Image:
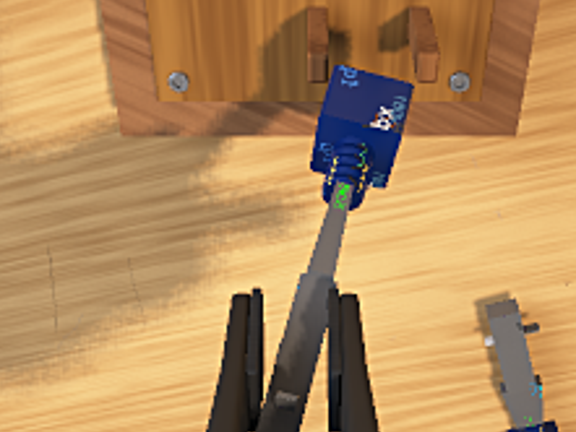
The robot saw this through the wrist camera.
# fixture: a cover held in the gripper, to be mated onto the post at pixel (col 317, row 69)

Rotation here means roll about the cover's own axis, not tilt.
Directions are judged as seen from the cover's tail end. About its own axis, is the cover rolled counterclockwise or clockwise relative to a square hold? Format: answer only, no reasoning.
clockwise

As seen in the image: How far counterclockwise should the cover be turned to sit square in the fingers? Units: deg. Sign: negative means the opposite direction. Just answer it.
6.0

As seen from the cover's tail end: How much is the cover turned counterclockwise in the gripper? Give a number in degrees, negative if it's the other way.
-6.0

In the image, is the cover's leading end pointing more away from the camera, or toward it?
away
